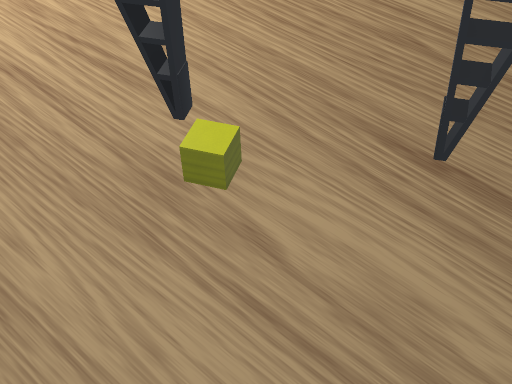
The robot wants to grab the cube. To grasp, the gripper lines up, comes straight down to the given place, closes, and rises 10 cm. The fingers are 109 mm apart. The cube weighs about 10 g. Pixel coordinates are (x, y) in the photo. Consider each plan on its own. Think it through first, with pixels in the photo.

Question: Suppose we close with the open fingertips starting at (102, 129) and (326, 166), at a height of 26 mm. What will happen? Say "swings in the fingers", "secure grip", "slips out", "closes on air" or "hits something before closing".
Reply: Way in: clear.
Between the pads: nothing. They close 4 mm short of it.
Answer: closes on air

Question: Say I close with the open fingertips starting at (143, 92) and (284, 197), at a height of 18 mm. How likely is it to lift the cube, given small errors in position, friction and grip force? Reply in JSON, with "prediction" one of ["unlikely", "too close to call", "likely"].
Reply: Way in: clear.
The fingers overlap it by 4 mm from their tips.
Width at the pads: 29 mm
Once gripped, the pads press on it head-on.
Weight: about 10 g
Center of mass: (211, 154), 0 mm horizontally from the middle of where it's gripped
The pads can hold that.
Answer: {"prediction": "likely"}

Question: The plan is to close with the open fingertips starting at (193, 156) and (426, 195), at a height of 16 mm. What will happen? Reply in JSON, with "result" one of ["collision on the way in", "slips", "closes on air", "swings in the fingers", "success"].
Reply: Way in: a finger hits the cube at (196, 139).
Answer: {"result": "collision on the way in"}

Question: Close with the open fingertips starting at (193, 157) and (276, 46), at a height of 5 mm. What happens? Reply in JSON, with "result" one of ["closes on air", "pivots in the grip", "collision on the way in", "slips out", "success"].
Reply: Way in: a finger hits the cube at (189, 131).
Answer: {"result": "collision on the way in"}

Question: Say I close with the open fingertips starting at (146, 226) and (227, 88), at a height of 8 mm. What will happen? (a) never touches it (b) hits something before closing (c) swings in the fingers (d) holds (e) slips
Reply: Way in: clear.
The fingers overlap it by 15 mm from their tips.
Width at the pads: 21 mm
Once gripped, the pads press on it head-on.
Weight: about 10 g
Center of mass: (211, 154), 10 mm horizontally from the middle of where it's gripped
The pads can hold that.
Answer: d

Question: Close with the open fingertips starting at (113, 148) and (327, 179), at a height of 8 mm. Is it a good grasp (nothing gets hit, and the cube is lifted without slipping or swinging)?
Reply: Way in: clear.
The fingers overlap it by 15 mm from their tips.
Width at the pads: 22 mm
Once gripped, the pads press on it head-on.
Weight: about 10 g
Center of mass: (211, 154), 2 mm horizontally from the middle of where it's gripped
The pads can hold that.
Answer: Yes
